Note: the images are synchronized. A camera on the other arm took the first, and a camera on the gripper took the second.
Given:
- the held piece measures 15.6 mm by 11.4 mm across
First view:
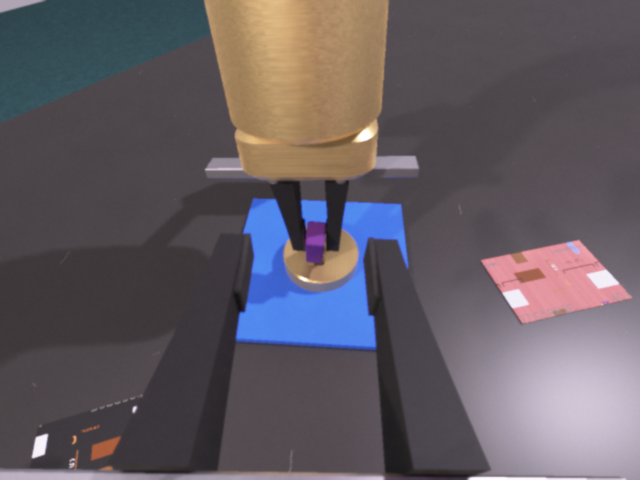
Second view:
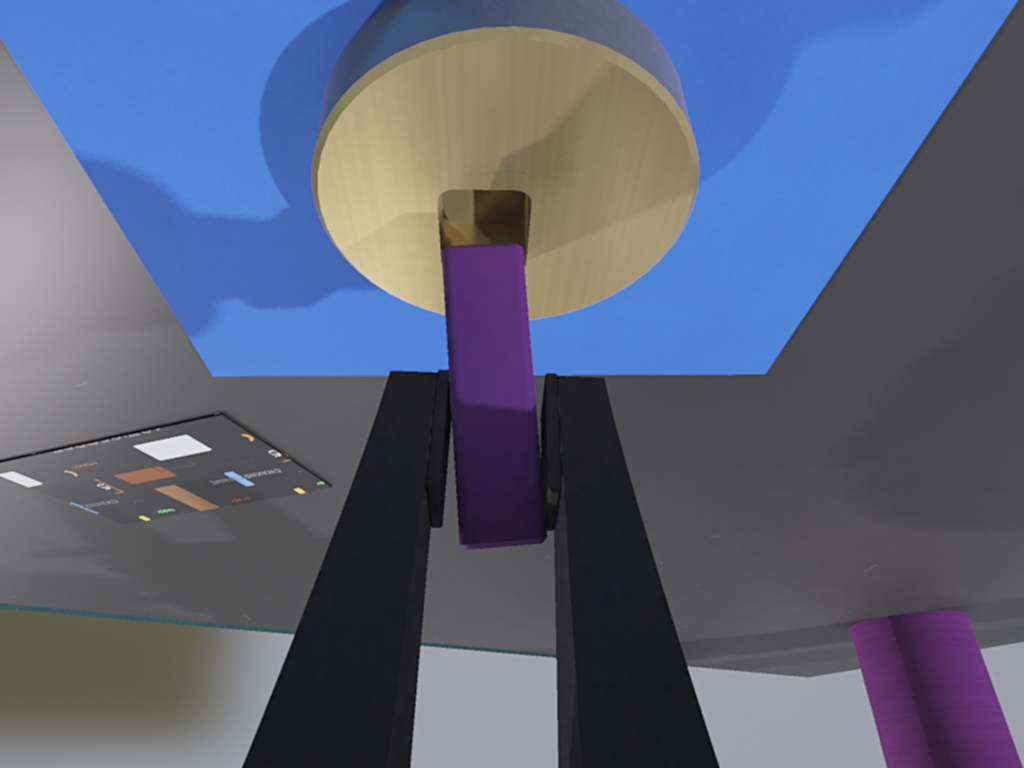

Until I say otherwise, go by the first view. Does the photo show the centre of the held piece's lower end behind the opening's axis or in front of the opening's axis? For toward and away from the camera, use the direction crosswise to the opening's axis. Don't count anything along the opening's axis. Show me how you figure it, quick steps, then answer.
The first view: tip at (314, 252), opening at (315, 255)
The second view: tip at (481, 262), opening at (484, 234)
Let g be the gap along the axis, d the offset away from the first view's camera, and s the offset to the right in the first view
s ≈ -0.6 mm
In the first view it looks 2.1 mm out along the axis: 0.61 g + 0.8 d = 2.1
In the second view it looks 4.0 mm out along the axis: 0.73 g - 0.68 d - 0.07 s = 4.0
Solving: g = 4.6 mm, d = -0.9 mm
Final answer: in front

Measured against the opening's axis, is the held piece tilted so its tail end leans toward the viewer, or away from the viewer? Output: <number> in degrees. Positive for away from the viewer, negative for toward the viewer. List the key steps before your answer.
If it were straight, the held piece would be seen about 38° from end-on
It's seen about 17° from end-on
Its tail end leans 38 - 17 = 21° toward the viewer, so its tip points away from the viewer
Final answer: -21

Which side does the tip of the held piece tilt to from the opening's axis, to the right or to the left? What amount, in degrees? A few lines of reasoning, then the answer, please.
Tip at (314, 252)
30 mm back along its center line: (315, 238)
If it were straight, that would be at (313, 223)
The difference has a component of 1.2 px to the right
At about 1.58 px/mm, that's 1.2 / 1.58 = 0.8 mm
Its tail end leans asin(0.8 / 30) = 2° that way, so its tip points to the left
Final answer: 2° left
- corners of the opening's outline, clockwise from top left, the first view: (307, 245), (325, 246), (324, 265), (305, 264)
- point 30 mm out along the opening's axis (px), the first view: (314, 227)
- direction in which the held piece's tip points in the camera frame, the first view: [-0.03, 0.32, 0.95]
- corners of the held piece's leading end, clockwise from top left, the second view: (445, 245), (518, 242), (511, 276), (448, 279)
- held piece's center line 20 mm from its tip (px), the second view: (490, 395)
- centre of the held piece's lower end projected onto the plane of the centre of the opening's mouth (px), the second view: (481, 238)
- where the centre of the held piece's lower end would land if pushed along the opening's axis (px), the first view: (315, 256)
